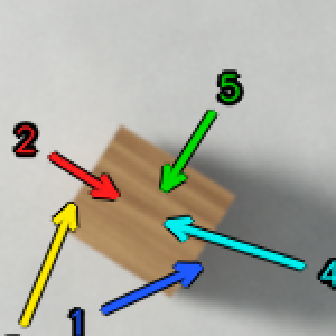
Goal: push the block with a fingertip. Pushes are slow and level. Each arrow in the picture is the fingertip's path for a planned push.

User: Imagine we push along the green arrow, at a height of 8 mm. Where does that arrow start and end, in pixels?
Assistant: From [211, 114] to [165, 187]

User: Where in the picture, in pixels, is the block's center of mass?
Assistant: [146, 213]

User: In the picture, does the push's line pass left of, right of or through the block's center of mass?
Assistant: Through it

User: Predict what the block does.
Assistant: It slides along with almost no turn.
